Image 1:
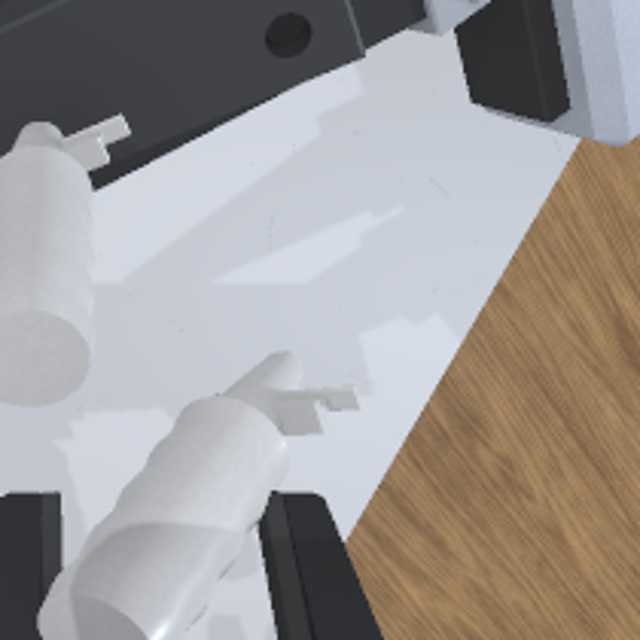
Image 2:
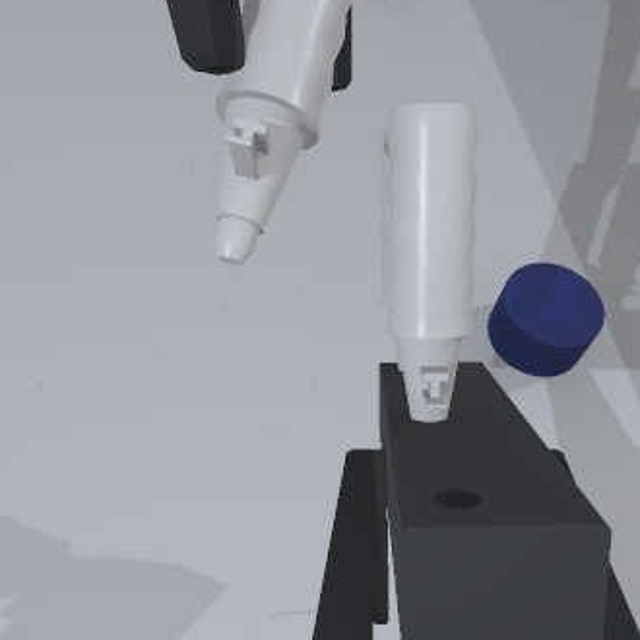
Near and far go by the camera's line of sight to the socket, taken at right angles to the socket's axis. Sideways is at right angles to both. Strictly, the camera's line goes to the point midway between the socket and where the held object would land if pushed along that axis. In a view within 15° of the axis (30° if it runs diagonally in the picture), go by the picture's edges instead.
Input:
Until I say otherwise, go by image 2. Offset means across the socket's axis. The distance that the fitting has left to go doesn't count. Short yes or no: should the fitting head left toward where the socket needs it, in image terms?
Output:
No

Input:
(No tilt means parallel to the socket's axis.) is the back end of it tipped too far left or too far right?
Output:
right

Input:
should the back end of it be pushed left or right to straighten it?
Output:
left

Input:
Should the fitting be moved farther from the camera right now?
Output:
No

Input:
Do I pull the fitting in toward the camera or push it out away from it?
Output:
Pull it in toward the camera, 14.1 mm.

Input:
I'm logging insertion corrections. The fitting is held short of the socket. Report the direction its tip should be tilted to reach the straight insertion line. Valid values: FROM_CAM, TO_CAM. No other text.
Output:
FROM_CAM
